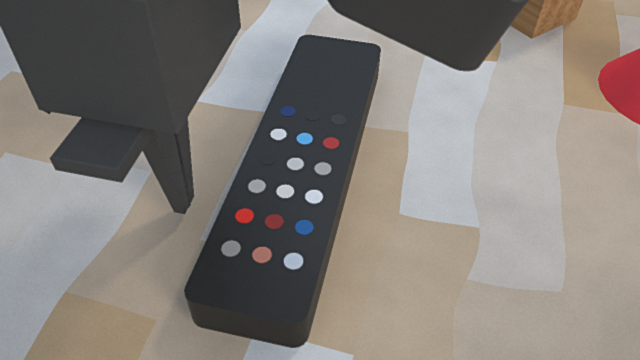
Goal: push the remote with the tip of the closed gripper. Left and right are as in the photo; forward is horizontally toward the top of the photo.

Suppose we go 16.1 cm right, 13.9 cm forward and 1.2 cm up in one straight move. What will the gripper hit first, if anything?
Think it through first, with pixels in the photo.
Path of the gripper's tip: (184, 205) to (499, 9)
Height above the table: 0.5 cm to 1.7 cm
After 3.1 cm, a finger hits the remote at (246, 153).
Answer: The remote
